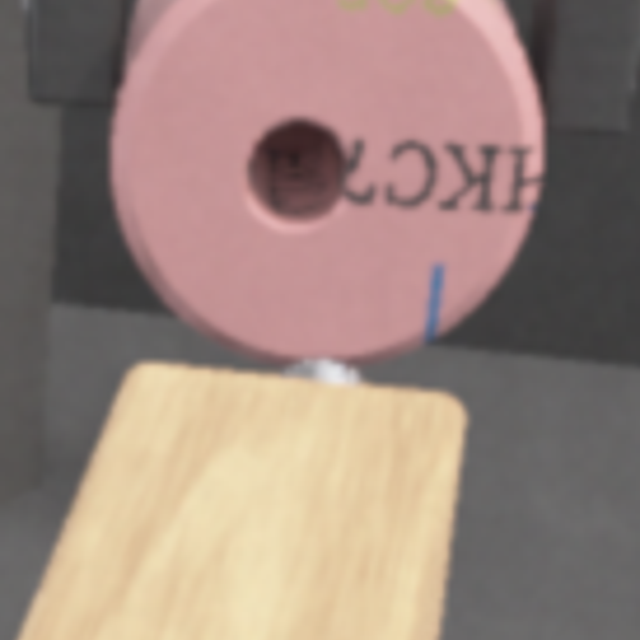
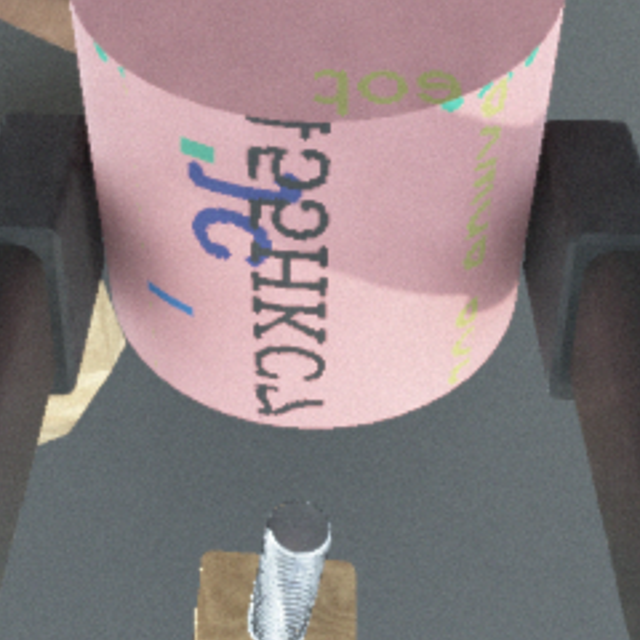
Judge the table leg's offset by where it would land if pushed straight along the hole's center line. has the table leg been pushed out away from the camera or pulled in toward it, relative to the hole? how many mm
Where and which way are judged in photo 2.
pushed out away from the camera, 3.1 mm
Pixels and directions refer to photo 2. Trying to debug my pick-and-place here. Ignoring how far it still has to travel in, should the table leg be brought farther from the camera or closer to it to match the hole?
Closer
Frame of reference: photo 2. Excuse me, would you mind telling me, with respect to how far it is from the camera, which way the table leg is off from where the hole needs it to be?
Too far from the camera
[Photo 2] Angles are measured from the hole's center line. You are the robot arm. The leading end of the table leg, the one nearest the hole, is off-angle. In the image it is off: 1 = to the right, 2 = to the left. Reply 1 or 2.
1
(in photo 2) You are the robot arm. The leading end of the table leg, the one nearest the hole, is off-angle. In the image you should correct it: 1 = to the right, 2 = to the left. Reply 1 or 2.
2
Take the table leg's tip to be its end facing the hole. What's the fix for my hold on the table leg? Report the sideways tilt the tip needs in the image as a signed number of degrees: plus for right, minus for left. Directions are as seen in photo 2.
-7.4°
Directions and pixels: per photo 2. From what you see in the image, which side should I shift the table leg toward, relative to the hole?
The left
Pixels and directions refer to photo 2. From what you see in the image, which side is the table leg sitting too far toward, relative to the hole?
The right
